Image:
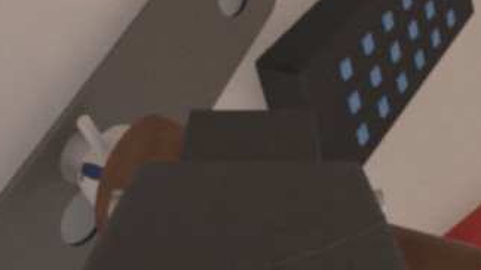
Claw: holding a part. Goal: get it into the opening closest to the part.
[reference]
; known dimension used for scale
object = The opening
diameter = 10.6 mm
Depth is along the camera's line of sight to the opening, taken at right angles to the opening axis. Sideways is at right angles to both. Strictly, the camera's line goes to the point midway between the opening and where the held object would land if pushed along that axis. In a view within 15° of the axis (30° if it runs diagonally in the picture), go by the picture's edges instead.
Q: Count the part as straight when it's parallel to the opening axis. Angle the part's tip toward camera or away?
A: away
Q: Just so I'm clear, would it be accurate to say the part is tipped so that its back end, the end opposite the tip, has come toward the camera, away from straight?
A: No
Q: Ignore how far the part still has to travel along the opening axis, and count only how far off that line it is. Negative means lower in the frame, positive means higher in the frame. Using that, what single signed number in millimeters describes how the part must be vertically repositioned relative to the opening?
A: -9.4 mm
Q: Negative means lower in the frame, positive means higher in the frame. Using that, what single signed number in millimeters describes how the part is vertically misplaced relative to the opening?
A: +9.4 mm
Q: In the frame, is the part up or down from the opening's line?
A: It's up from the line in the frame.
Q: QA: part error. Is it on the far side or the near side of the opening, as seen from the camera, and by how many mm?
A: Near side, 10.1 mm
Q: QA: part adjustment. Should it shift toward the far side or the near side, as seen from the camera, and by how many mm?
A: Far side, 10.1 mm
